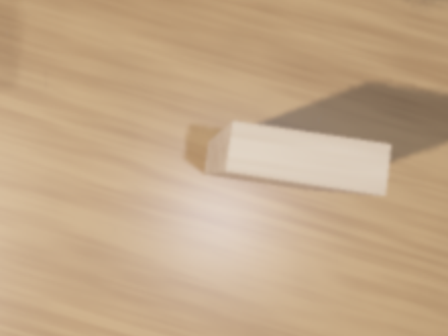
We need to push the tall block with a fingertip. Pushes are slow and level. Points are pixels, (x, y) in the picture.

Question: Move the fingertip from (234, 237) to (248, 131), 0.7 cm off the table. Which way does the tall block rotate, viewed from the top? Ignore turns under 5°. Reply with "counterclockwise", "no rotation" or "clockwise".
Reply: clockwise
